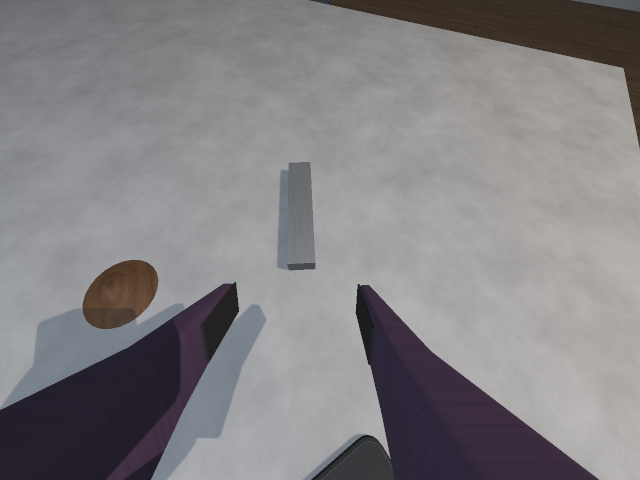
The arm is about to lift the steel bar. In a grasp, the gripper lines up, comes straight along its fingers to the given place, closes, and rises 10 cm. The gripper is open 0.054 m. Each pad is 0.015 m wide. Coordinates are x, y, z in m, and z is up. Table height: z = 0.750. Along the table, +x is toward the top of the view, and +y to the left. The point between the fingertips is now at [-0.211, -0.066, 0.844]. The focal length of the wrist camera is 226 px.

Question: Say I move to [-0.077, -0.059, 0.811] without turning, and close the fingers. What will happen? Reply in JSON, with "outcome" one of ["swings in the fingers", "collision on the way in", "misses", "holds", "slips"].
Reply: {"outcome": "misses"}

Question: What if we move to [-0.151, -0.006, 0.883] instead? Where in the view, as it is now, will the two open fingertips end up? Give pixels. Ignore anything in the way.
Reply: [90, 134] and [218, 136]

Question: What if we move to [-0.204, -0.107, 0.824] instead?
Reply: [326, 293] and [424, 294]
